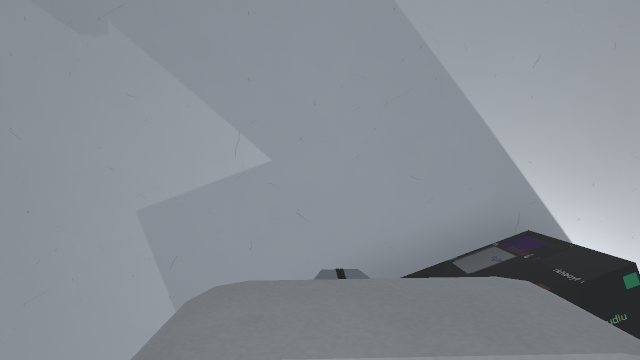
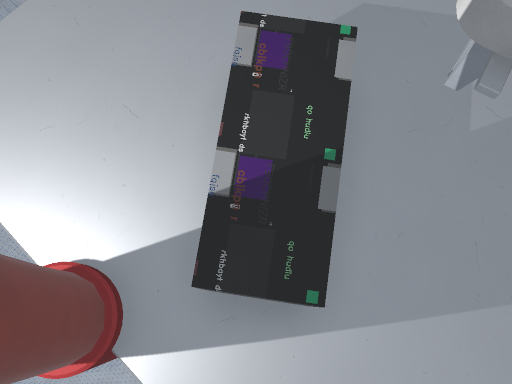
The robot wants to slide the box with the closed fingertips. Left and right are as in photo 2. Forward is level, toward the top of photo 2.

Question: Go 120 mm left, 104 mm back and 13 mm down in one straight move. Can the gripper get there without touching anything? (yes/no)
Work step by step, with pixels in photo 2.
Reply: Path of the gripper's tip: (454, 78) to (265, 246)
Height above the table: 131 mm to 119 mm
Nothing is in the way.
Answer: yes
